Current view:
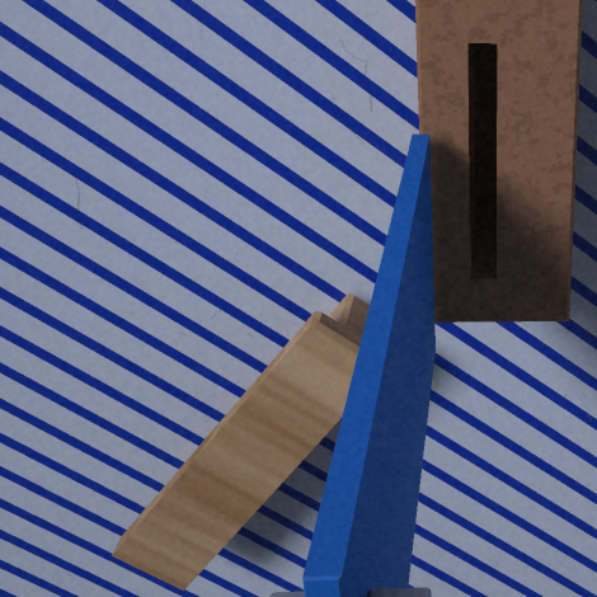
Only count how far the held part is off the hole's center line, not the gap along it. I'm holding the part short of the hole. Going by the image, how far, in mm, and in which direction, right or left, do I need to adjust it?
8.2 mm, right
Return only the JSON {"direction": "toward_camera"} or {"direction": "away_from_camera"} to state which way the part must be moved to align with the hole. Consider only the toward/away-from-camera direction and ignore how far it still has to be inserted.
{"direction": "toward_camera"}
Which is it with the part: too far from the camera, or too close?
Too far from the camera, 14.4 mm.
